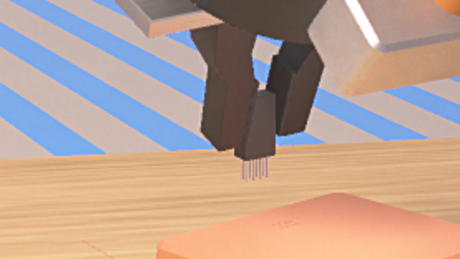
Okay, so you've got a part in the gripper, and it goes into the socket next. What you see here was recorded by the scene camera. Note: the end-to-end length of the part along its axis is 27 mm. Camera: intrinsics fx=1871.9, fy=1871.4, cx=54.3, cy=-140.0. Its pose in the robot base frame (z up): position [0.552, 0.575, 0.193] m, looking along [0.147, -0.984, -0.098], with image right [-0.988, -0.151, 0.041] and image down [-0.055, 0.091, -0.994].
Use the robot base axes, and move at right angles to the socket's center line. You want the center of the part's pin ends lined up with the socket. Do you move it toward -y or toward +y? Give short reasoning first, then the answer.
Move to the right ≈ 10.2 mm, along [-1.00, -0.02, 0.00]
Move further from the camera ≈ -8.4 mm, along [0.02, -1.00, 0.00]
y: 10.2 × -0.02 + -8.4 × -1.0 = 8.2 mm
Final answer: +y
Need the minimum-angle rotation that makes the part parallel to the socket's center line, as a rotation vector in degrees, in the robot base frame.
[4, -3, 0]
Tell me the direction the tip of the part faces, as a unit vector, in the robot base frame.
[-0.05, -0.06, -1.00]
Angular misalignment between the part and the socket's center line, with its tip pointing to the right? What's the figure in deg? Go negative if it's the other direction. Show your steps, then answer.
Tip at (254, 178)
20 mm back along its center line: (254, 115)
If it were straight, that would be at (258, 114)
The difference has a component of 3.1 px to the left
At about 3.29 px/mm, that's 3.1 / 3.29 = 0.9 mm
Its rear end leans asin(0.9 / 20) = 3° that way, so its tip points to the right
Final answer: 3
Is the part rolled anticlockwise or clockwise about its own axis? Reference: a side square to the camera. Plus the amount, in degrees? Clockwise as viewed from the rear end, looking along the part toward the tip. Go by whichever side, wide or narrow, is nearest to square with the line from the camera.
Can't tell exactly from this view: somewhere between 15° anticlockwise and 43° anticlockwise. A closer look or another angle would help.
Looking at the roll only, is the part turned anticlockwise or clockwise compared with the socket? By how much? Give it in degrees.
Unclear from this view: probably between 31° clockwise and 3° clockwise. I'd look again from closer, or from another side.
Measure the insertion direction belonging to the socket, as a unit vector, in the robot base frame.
[0.00, 0.00, -1.00]
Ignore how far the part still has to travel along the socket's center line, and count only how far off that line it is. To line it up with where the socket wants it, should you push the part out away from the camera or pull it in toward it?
Pull in
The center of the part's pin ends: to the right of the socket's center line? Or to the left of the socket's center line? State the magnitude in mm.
left, 10.2 mm
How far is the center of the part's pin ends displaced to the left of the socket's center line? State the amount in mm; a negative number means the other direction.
10.2
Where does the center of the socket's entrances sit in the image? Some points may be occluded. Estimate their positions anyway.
(286, 224)
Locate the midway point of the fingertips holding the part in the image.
(252, 131)
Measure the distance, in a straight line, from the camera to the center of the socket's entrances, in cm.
58.2 cm
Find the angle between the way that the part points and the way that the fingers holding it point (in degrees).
21°
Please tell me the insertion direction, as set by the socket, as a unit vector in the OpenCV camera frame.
[-0.04, 0.99, 0.10]
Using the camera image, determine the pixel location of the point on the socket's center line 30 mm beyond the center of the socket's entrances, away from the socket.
(291, 127)
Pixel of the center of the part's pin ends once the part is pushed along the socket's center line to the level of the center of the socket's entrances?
(252, 213)
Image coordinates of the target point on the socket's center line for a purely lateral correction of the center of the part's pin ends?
(288, 188)
